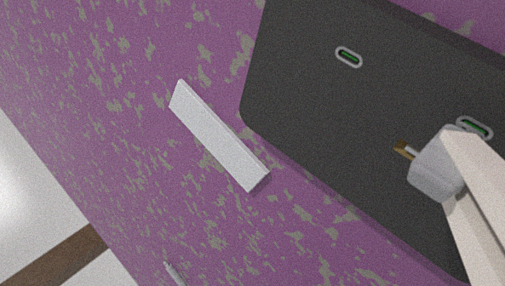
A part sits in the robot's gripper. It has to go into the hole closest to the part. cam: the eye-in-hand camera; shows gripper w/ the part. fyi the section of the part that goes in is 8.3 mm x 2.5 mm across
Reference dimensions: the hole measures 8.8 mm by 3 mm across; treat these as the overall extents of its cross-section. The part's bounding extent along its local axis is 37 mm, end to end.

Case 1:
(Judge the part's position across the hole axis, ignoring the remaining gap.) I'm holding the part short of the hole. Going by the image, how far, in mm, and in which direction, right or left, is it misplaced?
1 mm, left
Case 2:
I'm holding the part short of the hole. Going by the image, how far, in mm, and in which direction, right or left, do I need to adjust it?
1 mm, right
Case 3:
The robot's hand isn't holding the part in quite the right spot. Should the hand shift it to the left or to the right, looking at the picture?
It should shift it to the right.
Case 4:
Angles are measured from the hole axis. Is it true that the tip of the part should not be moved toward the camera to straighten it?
No
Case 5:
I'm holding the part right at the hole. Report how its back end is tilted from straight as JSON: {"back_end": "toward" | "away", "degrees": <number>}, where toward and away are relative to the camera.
{"back_end": "toward", "degrees": 2}
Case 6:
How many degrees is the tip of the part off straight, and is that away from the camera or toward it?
2°, away from the camera
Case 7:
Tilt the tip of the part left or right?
Left
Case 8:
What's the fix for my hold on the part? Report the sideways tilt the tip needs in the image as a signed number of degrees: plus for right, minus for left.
-6°
